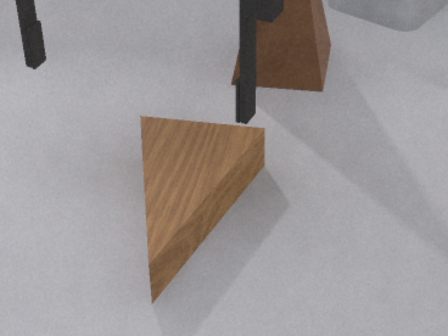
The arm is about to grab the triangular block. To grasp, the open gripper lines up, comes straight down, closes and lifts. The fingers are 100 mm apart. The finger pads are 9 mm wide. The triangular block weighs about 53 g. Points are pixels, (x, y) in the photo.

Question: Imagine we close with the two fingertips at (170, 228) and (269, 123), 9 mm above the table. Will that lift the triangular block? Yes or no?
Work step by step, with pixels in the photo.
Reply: Way in: a finger hits the triangular block at (174, 208).
Answer: No
